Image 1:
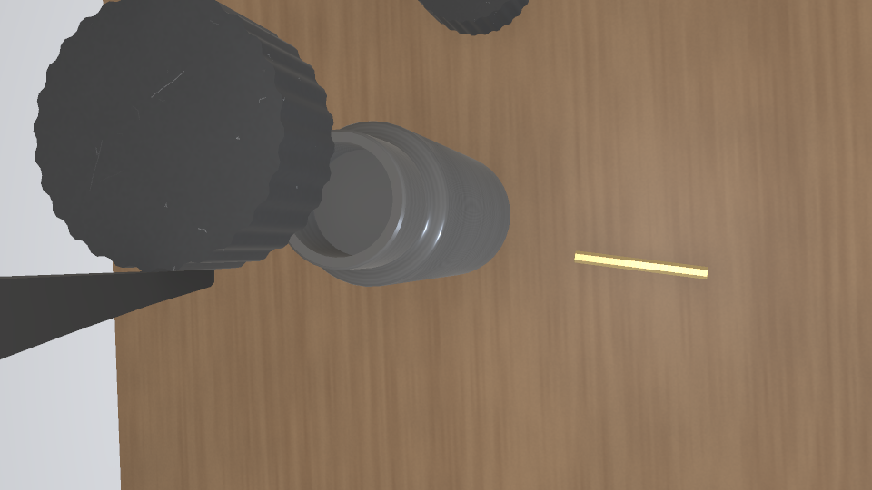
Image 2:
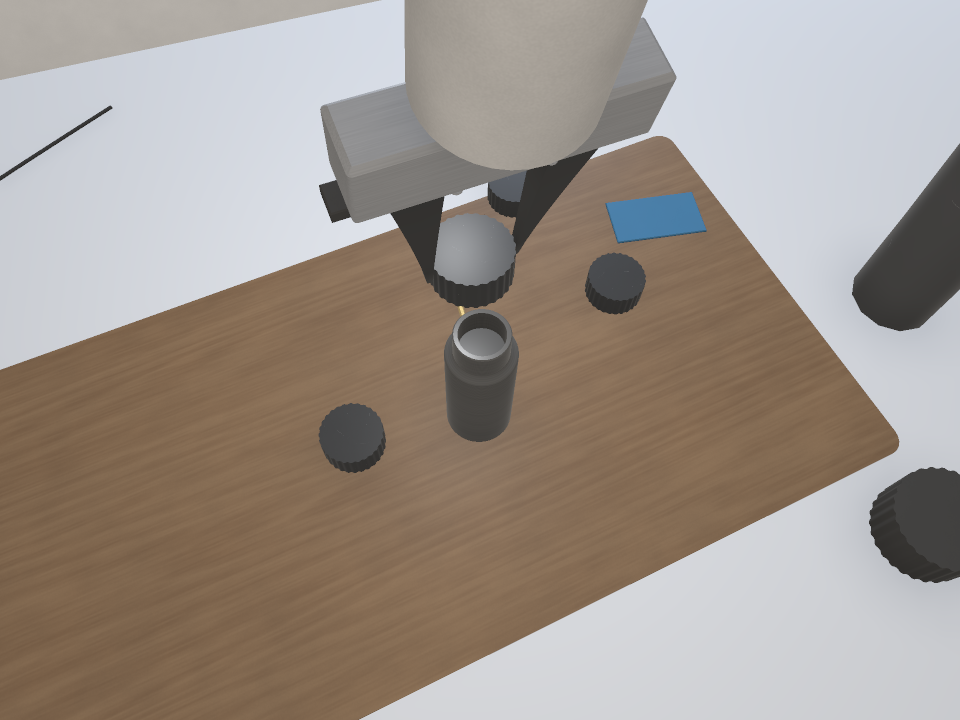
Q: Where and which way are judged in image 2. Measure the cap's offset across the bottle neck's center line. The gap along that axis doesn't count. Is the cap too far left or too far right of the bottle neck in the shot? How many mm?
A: Left, 6.2 mm
